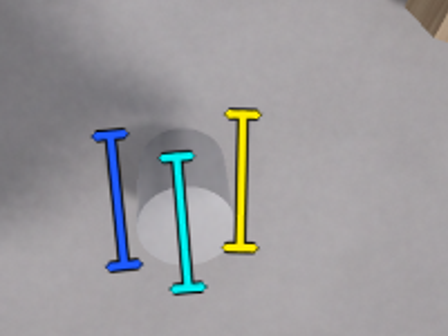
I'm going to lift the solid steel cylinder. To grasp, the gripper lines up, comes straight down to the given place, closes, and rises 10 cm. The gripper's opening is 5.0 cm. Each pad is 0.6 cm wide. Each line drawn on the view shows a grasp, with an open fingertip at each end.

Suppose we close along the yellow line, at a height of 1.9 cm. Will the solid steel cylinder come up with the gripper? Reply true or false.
false
